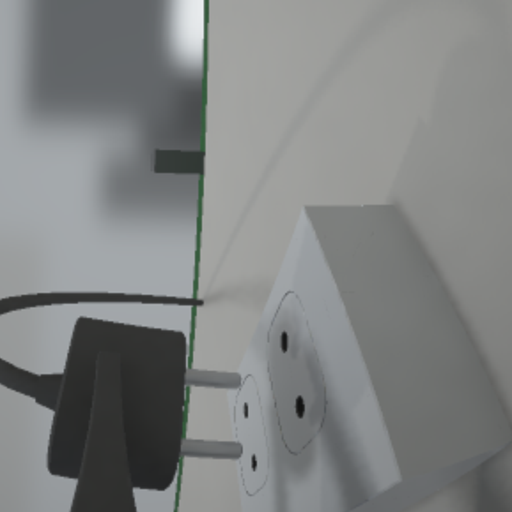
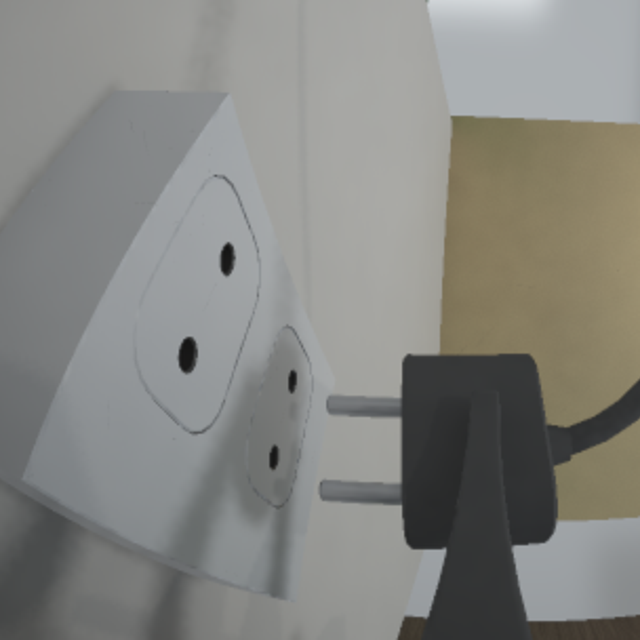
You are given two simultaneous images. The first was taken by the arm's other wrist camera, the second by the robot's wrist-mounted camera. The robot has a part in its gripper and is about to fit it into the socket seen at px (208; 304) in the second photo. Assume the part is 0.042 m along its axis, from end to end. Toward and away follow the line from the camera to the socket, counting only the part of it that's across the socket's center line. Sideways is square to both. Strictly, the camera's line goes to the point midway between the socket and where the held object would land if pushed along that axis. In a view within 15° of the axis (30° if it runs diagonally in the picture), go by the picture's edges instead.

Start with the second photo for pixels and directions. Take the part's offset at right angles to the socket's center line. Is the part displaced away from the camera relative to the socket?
Yes

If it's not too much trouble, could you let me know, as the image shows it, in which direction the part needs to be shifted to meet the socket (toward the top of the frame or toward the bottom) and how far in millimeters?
Toward the top of the frame, 21.5 mm

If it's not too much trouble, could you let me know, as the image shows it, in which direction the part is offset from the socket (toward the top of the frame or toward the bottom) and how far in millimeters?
Toward the bottom of the frame, 21.5 mm

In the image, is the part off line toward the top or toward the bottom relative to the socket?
Toward the bottom

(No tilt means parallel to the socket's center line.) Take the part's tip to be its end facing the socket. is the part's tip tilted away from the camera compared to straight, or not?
no

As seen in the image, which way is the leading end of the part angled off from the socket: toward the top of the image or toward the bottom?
bottom

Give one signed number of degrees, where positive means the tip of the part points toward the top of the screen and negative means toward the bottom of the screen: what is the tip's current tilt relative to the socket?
-4

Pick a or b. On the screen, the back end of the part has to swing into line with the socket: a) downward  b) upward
a
